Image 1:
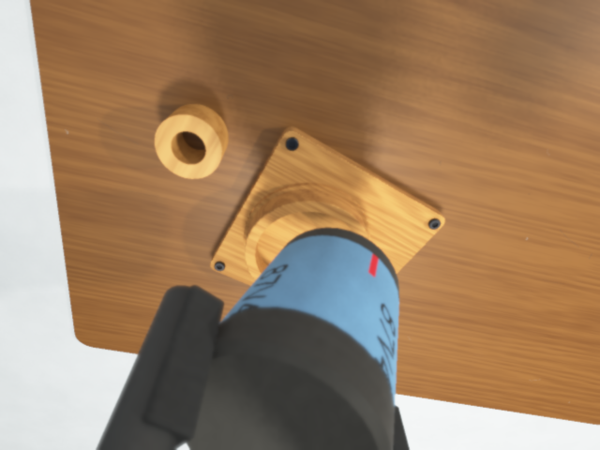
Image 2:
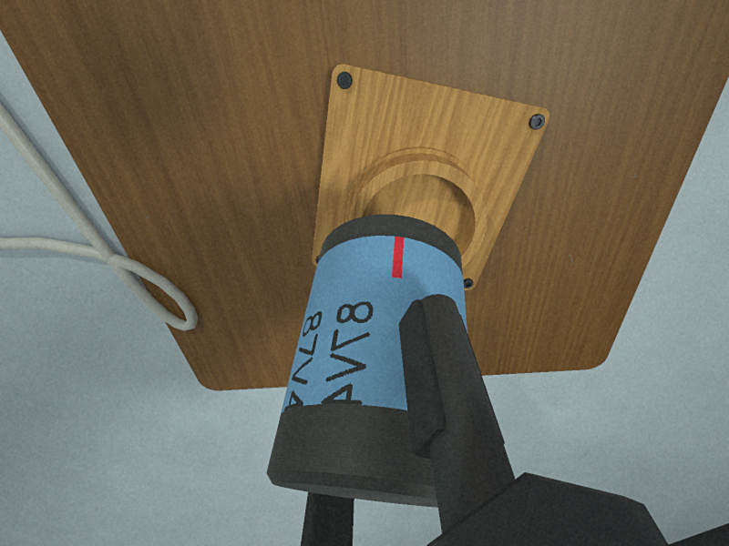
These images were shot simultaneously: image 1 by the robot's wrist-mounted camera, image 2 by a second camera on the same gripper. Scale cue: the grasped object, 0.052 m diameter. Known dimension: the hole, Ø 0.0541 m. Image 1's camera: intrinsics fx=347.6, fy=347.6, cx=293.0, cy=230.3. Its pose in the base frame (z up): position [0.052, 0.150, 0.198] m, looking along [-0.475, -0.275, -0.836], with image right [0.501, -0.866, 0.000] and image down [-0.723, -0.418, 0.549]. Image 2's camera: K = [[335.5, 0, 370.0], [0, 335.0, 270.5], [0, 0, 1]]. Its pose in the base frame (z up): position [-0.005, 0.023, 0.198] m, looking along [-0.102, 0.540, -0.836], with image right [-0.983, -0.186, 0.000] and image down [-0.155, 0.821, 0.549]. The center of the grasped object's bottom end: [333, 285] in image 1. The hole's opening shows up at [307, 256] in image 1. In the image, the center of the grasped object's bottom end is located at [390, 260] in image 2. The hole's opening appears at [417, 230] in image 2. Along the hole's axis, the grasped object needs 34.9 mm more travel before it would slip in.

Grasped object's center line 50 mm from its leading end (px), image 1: [300, 369]
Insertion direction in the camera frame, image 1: [0.00, -0.55, 0.84]
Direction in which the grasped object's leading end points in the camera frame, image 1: [0.29, -0.34, 0.89]
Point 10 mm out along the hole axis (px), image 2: [419, 240]
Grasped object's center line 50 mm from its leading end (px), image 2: [378, 396]
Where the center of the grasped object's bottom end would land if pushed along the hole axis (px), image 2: [386, 221]
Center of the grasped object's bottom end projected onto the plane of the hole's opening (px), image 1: [327, 237]
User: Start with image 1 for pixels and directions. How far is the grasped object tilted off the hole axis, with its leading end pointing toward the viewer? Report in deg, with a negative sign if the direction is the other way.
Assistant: -15
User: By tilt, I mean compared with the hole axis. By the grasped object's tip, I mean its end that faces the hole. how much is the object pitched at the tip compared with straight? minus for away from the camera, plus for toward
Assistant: -15°
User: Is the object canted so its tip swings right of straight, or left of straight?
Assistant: Right
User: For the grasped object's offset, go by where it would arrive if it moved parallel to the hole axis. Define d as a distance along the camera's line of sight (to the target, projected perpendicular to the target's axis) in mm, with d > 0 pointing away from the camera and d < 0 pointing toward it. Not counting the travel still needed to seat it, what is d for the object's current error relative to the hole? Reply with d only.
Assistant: -11.1
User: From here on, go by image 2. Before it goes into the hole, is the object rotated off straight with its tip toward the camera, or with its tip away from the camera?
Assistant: It's rotated with its tip toward the camera.
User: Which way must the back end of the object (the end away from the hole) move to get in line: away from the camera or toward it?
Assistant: Toward it
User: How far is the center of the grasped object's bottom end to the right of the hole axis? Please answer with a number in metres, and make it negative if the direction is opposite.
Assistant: -0.0133
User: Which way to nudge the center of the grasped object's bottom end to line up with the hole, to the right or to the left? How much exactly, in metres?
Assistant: Right, 0.0133 m
